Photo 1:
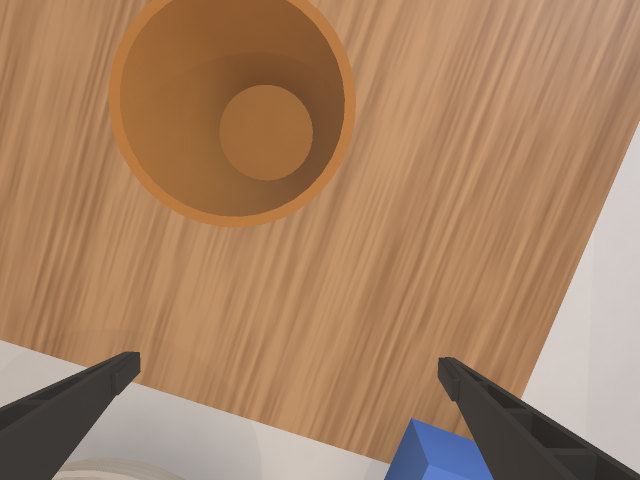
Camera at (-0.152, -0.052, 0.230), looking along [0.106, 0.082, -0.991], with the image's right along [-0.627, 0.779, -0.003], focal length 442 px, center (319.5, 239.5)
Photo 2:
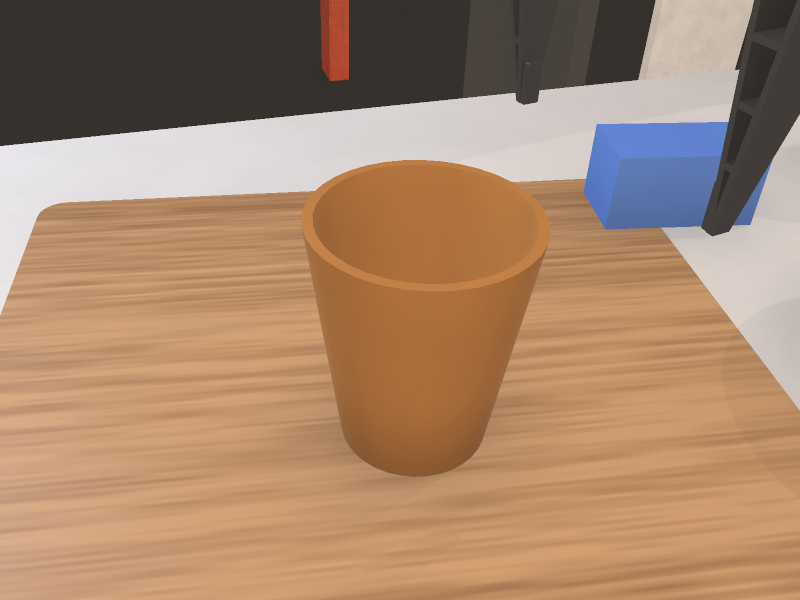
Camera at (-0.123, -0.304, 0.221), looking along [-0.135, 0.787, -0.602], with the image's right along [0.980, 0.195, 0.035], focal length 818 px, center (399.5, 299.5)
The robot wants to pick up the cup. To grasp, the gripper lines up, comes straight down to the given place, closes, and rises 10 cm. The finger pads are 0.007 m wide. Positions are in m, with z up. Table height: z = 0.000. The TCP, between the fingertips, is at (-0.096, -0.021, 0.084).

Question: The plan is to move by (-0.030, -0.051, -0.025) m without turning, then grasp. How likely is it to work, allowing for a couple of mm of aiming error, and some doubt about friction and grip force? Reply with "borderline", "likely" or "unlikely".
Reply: unlikely

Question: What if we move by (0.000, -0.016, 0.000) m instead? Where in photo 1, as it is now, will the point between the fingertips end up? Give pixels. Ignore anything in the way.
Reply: (252, 336)

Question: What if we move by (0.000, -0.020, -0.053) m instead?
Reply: (262, 290)

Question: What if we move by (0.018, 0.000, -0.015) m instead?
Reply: (263, 382)
